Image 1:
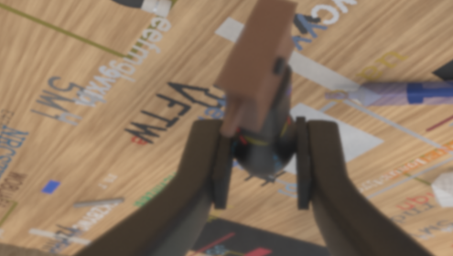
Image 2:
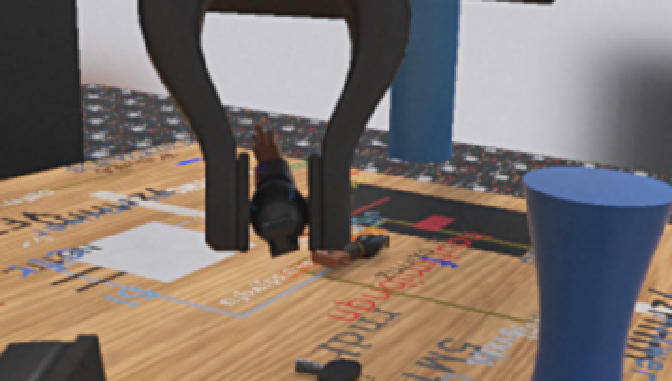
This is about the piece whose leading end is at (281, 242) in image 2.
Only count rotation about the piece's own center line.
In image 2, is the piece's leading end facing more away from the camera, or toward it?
Toward
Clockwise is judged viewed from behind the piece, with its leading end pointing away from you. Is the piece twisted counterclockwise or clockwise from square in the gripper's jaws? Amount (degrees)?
Clockwise, 19.4°
